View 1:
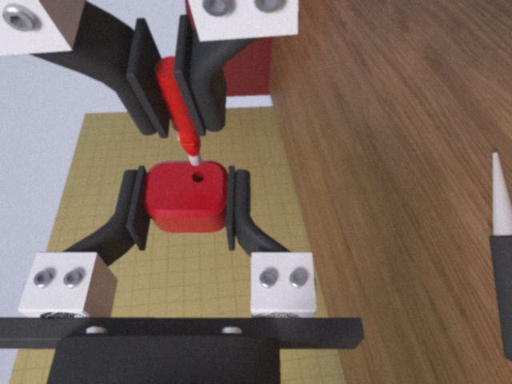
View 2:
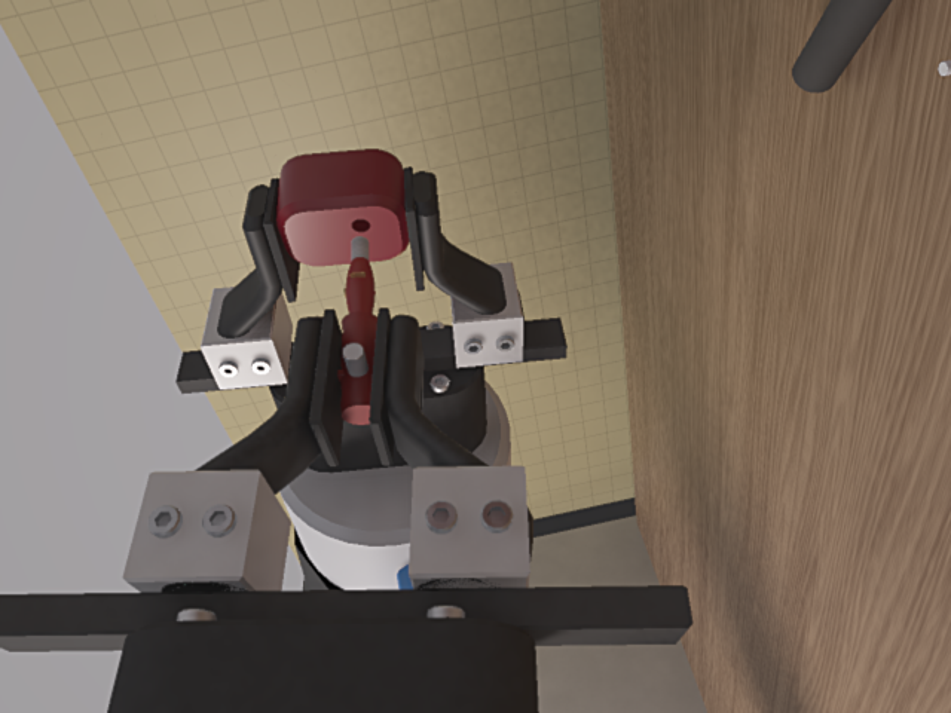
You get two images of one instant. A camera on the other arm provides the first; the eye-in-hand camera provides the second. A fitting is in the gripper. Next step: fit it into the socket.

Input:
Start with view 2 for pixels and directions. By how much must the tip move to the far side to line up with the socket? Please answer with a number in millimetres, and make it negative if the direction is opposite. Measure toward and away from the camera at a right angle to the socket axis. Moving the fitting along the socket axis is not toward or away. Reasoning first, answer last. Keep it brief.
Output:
View 2: tip at (360, 242), socket at (360, 225)
View 1: tip at (196, 160), socket at (198, 176)
Let g be the gap along the axis, d the offset away from view 2's camera, and s the offset to the right in view 2
s ≈ -0.2 mm
In view 2 it looks 3.3 mm out along the axis: 0.72 g + 0.7 d = 3.3
In view 1 it looks 5.0 mm out along the axis: 0.49 g - 0.78 d - 0.39 s = 5.0
Solving: g = 6.7 mm, d = -2.1 mm
So: 2.1
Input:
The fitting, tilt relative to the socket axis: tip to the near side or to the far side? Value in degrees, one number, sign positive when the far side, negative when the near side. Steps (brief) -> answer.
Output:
If it were straight, the fitting would be seen about 47° from end-on
It's seen about 47° from end-on
Its tail end leans 47 - 47 = 0°
So: 0
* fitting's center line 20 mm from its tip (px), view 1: (185, 123)
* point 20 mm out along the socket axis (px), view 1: (188, 143)
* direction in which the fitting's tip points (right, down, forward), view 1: [0.01, 0.43, 0.90]
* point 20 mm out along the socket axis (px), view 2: (361, 298)
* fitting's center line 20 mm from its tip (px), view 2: (360, 318)
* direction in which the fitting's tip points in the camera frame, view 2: [-0.09, -0.82, 0.56]
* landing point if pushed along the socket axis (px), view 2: (360, 218)
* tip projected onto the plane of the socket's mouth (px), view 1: (199, 171)
